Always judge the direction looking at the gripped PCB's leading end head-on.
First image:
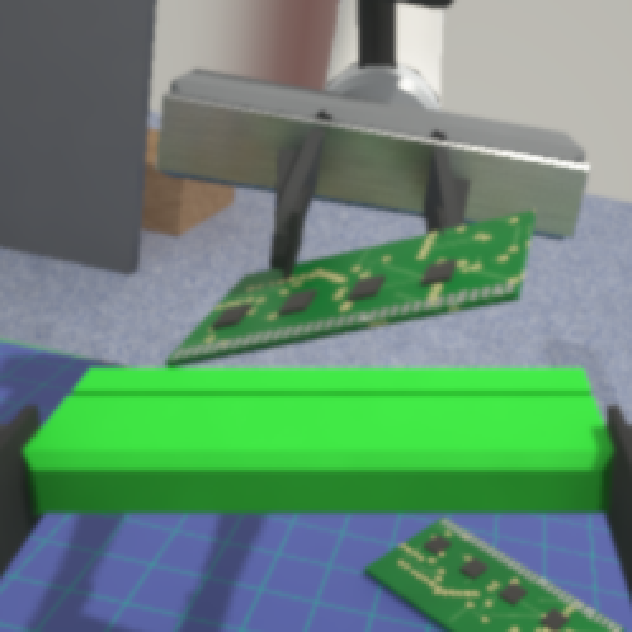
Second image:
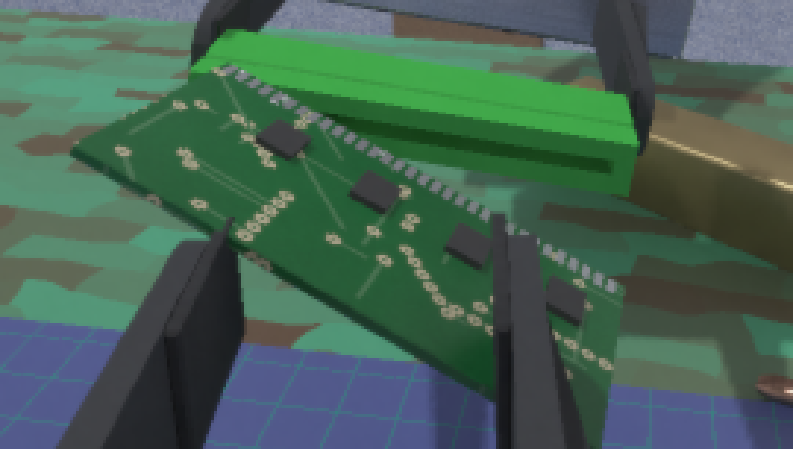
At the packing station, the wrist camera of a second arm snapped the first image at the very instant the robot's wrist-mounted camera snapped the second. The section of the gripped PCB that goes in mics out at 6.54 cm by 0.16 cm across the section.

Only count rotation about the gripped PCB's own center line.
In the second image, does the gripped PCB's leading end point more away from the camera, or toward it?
away

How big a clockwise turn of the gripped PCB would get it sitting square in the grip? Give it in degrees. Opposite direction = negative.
28
